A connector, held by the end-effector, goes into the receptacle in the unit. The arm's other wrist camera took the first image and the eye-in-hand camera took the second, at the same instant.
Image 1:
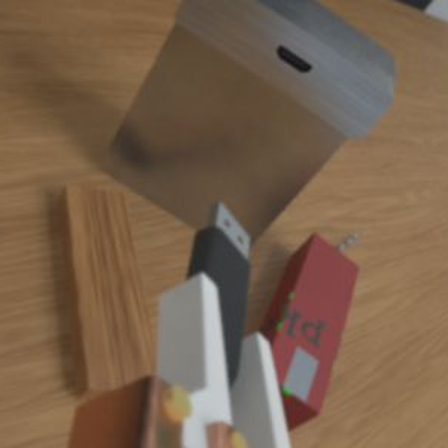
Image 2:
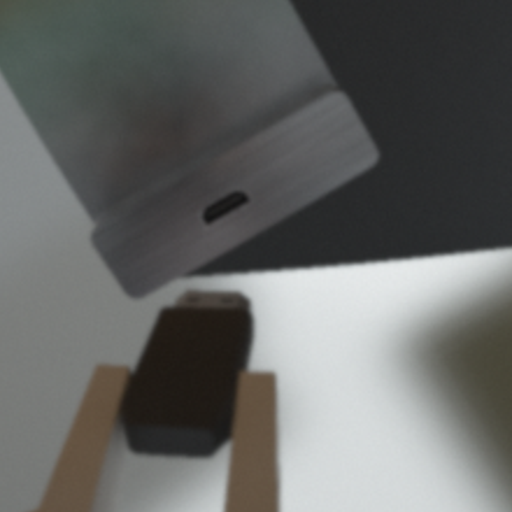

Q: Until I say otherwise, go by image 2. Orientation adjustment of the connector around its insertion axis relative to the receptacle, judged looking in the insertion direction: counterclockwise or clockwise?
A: counterclockwise
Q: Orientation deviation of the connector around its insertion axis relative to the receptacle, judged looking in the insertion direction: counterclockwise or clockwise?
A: clockwise
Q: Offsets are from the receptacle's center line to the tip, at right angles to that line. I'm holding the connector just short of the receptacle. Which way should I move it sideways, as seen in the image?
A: Right.
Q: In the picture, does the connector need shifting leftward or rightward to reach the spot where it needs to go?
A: It needs shifting rightward.
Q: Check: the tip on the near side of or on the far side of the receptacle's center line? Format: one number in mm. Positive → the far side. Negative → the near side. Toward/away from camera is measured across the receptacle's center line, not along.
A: -8.2
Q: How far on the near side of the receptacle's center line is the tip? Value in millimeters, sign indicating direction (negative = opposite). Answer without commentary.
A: 8.2
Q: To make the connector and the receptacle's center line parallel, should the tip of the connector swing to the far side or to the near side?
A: Far side
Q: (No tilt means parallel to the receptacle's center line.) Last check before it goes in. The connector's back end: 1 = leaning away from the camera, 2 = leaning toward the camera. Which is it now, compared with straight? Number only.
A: 1
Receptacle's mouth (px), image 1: (293, 60)
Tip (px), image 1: (227, 221)
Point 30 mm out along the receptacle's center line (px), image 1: (281, 94)
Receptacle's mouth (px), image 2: (224, 206)
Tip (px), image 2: (214, 300)
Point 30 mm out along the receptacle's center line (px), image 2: (228, 240)
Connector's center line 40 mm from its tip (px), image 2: (176, 421)
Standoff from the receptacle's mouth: 86.6 mm
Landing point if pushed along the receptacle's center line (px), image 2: (205, 180)
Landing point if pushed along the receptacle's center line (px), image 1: (281, 79)
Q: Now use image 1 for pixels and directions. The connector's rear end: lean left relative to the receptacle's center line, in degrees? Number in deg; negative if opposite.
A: -9
